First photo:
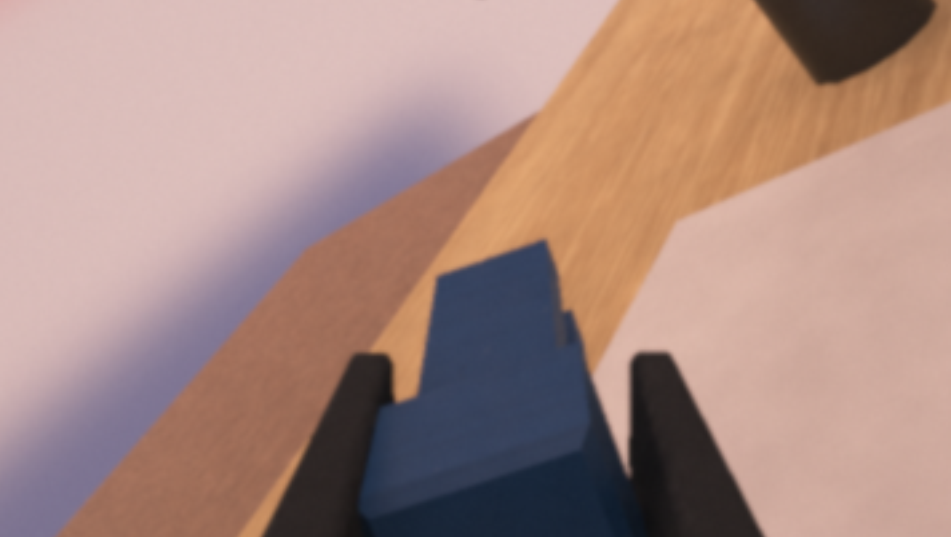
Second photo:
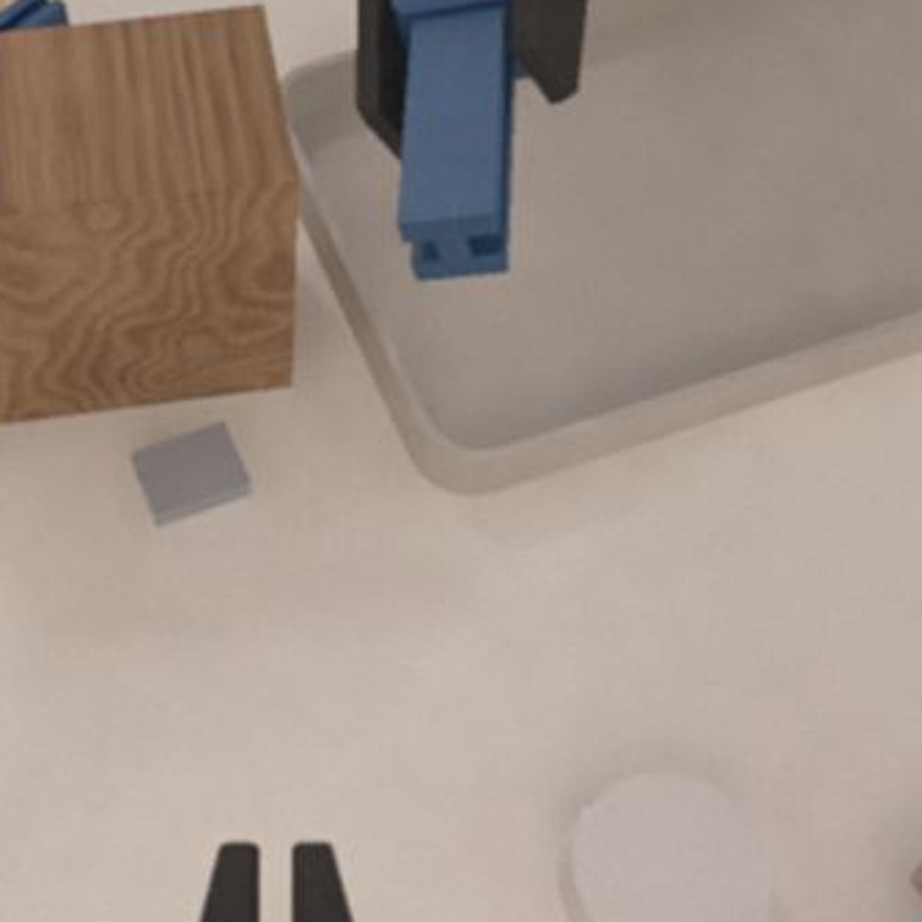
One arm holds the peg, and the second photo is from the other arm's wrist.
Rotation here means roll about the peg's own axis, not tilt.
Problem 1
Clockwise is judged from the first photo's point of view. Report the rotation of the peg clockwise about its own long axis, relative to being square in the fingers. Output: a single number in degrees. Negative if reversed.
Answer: -19

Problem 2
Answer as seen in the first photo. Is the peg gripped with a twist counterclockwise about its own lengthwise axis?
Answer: yes

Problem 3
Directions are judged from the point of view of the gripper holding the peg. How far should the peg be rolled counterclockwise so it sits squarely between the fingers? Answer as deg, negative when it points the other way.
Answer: -19
